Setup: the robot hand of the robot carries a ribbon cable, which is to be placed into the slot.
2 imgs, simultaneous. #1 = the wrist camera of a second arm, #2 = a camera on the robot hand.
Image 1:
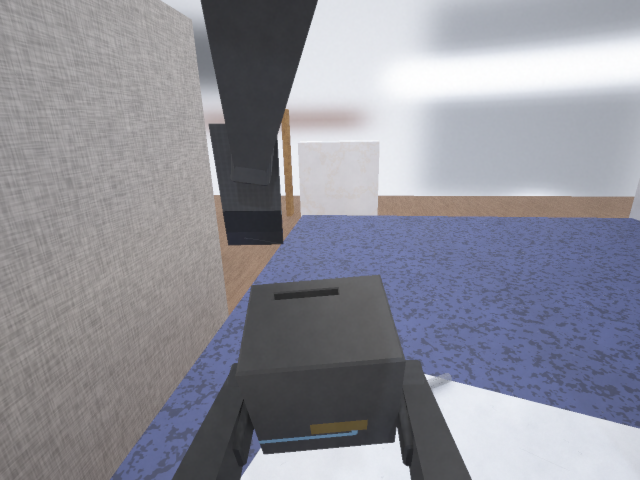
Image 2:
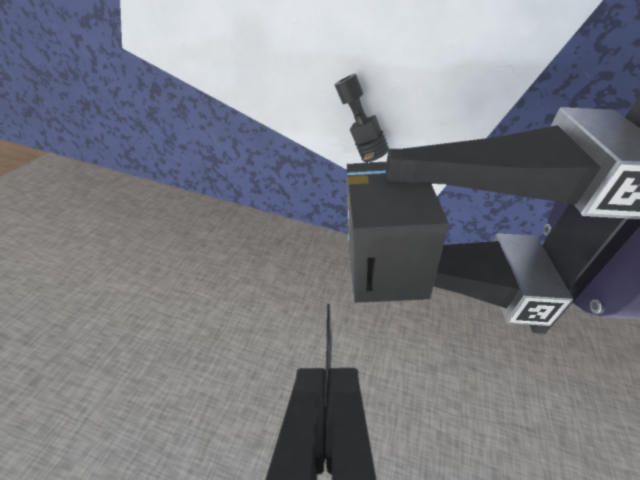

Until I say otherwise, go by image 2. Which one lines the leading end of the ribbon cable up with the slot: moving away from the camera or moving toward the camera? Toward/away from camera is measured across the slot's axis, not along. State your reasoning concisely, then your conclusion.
Image 2: tip at (329, 318), slot at (370, 275)
Image 1: tip at (256, 244), slot at (305, 293)
Let g be the gap along the axis, d the offset away from image 2's camera, and s the offset to the right in image 2
s ≈ -13.7 mm
In image 2 it looks 11.7 mm out along the axis: 0.76 g + 0.64 d + 0.06 s = 11.7
In image 1 it looks -11.3 mm across the axis (right is positive): -1.0 d - 0.04 s = -11.3
Solving: g = 6.5 mm, d = 11.8 mm
Final answer: Toward
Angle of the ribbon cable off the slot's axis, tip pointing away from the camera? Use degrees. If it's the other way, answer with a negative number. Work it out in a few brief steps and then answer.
If it were straight, the ribbon cable would be seen about 56° from end-on
It's seen about 52° from end-on
Its back end leans 56 - 52 = 4° toward the camera, so its tip points away from the camera
Final answer: 4
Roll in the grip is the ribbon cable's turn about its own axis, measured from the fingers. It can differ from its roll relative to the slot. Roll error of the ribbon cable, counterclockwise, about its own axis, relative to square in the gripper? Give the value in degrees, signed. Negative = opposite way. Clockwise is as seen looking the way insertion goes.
0
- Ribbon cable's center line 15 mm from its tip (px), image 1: (250, 191)
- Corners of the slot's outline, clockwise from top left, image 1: (273, 293), (337, 287), (338, 294), (272, 299)
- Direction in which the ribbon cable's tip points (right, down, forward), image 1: [-0.02, 0.84, 0.54]
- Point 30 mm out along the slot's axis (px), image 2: (384, 371)
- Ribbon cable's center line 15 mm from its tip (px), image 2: (328, 361)
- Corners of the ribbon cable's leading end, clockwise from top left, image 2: (327, 303), (329, 303), (332, 332), (329, 332)
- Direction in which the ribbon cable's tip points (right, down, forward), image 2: [0.03, -0.62, 0.78]
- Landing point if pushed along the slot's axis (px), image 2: (329, 302)
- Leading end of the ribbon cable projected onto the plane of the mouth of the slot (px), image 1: (260, 262)
